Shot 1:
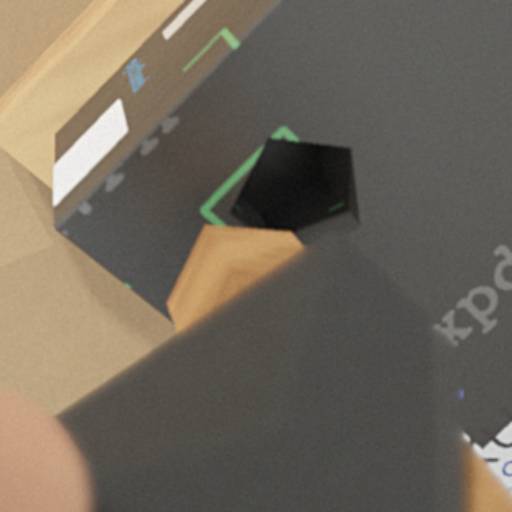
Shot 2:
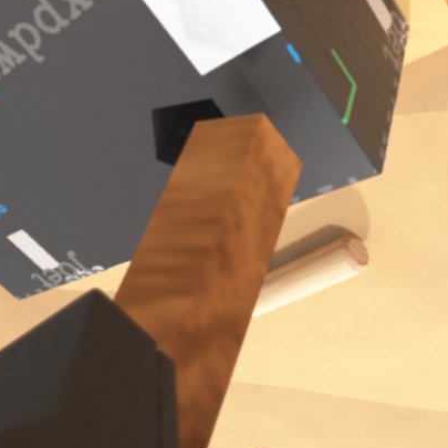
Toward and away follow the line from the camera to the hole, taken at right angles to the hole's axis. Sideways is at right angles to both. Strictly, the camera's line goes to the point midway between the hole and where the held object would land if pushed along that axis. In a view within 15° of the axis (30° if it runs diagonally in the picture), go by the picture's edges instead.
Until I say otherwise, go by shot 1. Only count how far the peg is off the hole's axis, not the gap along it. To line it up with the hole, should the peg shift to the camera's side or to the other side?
the camera's side
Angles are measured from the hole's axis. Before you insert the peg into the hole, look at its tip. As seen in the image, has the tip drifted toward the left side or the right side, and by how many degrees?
The left side, 3 degrees
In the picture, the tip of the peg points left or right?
left
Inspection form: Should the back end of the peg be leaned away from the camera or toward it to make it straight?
The back end should be leaned 3° away from the camera.
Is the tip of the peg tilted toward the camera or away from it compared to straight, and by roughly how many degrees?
Away from the camera, 3°
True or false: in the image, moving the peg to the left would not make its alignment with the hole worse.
False
